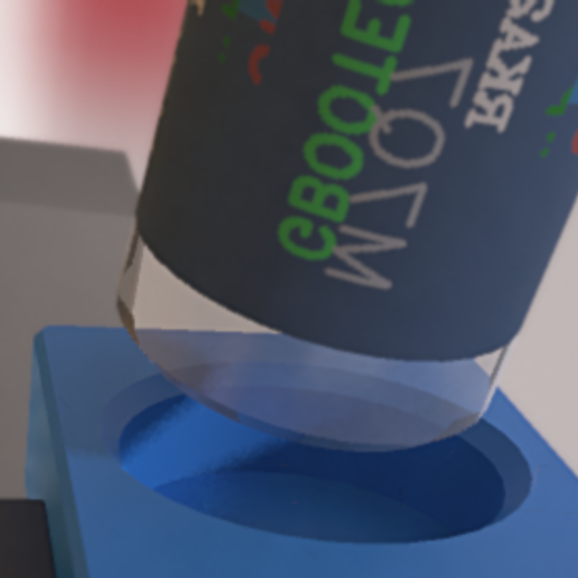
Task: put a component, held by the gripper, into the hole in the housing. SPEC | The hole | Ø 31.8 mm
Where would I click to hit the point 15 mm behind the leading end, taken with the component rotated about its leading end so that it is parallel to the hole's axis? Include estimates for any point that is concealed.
[323, 171]
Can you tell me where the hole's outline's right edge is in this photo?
[509, 469]
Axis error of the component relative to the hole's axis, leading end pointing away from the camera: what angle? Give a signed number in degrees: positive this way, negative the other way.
6.6
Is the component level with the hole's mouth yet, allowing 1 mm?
no
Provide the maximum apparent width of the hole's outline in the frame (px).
393
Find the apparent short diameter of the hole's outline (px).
155
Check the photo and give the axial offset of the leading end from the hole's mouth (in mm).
7.1
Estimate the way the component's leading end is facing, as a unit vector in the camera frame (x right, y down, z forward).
[-0.21, 0.80, 0.56]
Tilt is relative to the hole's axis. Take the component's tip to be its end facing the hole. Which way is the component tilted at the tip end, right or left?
Left
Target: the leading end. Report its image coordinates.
[296, 356]
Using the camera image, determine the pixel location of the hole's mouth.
[312, 441]
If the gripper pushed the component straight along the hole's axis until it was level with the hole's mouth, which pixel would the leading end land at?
[284, 437]
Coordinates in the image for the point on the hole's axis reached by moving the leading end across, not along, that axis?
[325, 360]
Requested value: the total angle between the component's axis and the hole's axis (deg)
11.2
